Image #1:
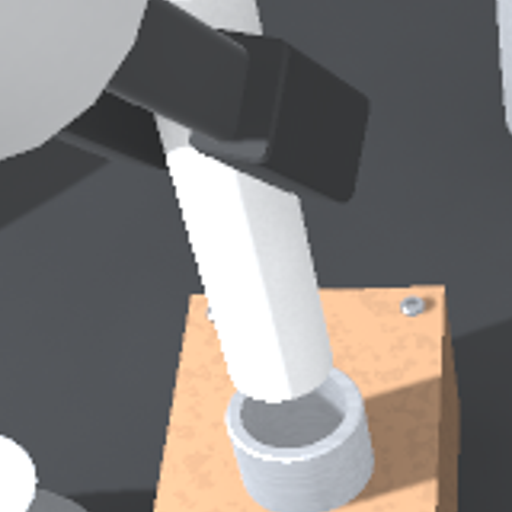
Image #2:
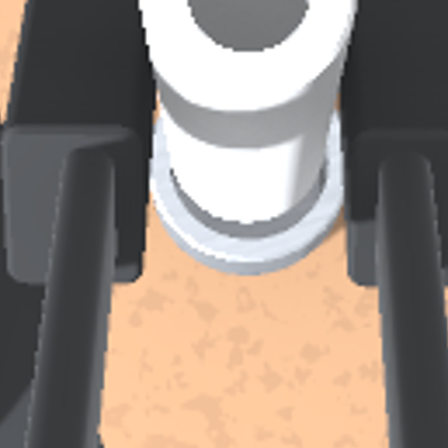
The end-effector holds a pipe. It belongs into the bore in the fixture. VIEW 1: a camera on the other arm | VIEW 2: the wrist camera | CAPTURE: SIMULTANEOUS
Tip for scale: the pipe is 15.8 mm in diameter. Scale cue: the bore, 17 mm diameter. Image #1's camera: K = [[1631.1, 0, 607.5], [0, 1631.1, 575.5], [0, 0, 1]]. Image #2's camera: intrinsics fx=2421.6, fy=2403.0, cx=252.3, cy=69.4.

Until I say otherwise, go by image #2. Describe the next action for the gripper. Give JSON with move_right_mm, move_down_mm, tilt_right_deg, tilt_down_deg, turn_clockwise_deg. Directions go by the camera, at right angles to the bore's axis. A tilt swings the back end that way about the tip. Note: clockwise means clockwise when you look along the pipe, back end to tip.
{"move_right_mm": 0.3, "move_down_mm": 0.1, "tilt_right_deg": 0, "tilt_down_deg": 0, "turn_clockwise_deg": 0}
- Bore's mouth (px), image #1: (294, 408)
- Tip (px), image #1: (281, 363)
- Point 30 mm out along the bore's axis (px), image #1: (259, 265)
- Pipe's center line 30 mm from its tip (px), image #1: (242, 210)
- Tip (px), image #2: (246, 145)
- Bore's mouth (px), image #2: (249, 160)
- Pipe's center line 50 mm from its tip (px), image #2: (247, 51)
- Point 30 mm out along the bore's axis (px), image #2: (252, 112)
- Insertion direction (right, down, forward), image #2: [-0.01, 0.19, 0.98]
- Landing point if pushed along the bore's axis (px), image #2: (246, 160)
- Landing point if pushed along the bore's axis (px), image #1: (292, 407)
